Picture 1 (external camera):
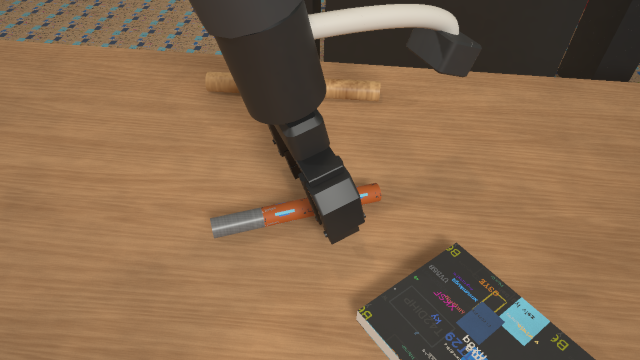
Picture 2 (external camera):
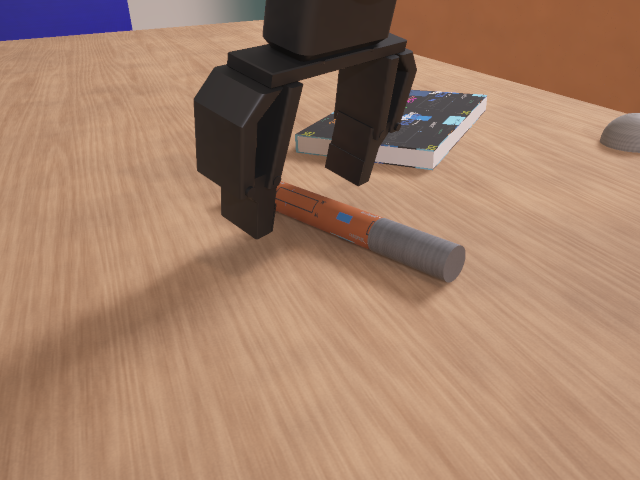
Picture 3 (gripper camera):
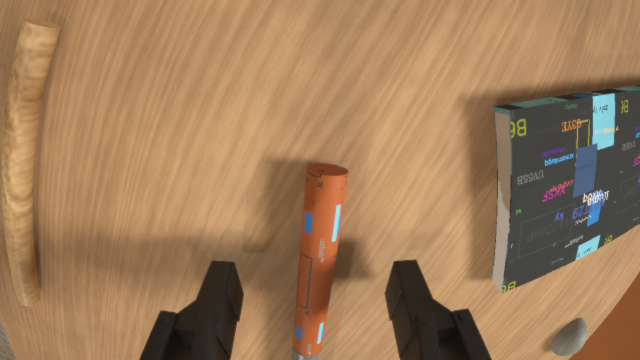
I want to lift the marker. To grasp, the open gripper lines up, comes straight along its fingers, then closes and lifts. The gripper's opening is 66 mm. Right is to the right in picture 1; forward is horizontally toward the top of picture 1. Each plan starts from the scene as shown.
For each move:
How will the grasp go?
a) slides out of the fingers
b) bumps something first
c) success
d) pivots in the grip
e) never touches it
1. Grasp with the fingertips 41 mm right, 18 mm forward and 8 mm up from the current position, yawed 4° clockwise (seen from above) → e
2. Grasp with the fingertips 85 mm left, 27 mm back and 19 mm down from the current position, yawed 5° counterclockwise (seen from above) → b
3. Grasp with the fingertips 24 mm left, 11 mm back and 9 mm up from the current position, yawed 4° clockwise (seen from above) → e
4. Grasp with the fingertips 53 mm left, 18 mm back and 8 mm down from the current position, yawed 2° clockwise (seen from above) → c
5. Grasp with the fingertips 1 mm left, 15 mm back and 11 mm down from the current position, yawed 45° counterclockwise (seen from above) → b
